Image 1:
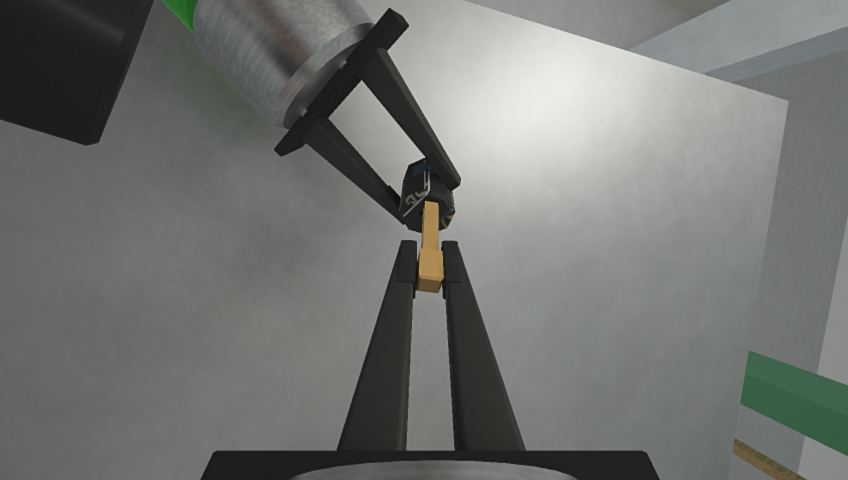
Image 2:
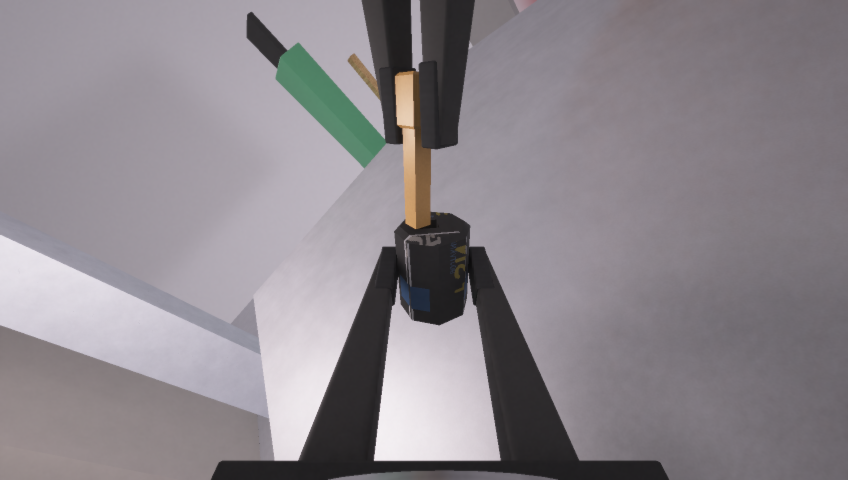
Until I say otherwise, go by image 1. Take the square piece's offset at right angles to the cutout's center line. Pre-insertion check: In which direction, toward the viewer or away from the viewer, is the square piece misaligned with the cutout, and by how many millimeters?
Toward the viewer, 5.6 mm
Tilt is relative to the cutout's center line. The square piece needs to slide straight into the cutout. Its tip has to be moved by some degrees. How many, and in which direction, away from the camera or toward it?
2 degrees, away from the camera.
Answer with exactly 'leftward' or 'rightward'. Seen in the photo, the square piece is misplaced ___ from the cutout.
rightward
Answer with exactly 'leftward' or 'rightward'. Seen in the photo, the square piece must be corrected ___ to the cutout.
leftward
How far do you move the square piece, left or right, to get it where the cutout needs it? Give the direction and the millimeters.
0.9 mm left
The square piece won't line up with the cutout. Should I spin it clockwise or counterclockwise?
Spin it 32° clockwise.
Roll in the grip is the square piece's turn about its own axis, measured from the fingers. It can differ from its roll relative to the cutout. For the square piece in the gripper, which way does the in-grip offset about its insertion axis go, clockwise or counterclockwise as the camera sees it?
clockwise
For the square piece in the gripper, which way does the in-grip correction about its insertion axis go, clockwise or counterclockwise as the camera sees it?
counterclockwise
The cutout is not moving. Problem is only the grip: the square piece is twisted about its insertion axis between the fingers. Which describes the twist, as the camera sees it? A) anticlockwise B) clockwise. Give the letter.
B
